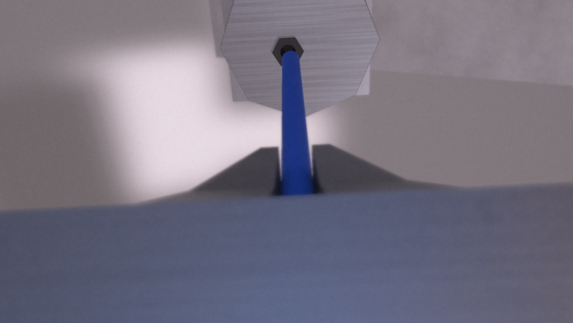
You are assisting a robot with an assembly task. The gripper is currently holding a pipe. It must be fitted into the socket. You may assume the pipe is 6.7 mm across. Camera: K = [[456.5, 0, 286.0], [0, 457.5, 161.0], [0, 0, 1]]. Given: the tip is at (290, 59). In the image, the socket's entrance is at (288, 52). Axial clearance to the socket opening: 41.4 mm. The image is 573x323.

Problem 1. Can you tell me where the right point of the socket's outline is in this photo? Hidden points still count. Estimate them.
(295, 52)
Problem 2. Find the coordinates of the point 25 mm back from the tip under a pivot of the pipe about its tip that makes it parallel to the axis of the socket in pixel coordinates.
(291, 80)
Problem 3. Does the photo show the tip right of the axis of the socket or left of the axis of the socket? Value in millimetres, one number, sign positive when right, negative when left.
+0.6
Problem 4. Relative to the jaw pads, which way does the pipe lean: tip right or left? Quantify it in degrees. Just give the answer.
0.0 deg
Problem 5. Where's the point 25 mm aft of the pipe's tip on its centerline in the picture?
(291, 80)
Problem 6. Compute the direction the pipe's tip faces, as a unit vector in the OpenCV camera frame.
[-0.01, -0.48, 0.88]
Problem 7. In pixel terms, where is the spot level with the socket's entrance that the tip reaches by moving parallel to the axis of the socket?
(289, 34)
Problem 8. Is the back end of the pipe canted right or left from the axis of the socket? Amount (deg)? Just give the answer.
0.0 deg
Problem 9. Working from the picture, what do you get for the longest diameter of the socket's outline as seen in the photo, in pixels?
16
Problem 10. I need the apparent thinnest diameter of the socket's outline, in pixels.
15
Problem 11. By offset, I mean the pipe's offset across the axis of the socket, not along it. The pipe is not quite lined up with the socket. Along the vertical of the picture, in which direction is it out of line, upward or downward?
Upward
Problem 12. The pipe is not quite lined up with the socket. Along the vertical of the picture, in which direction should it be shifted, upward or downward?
Downward
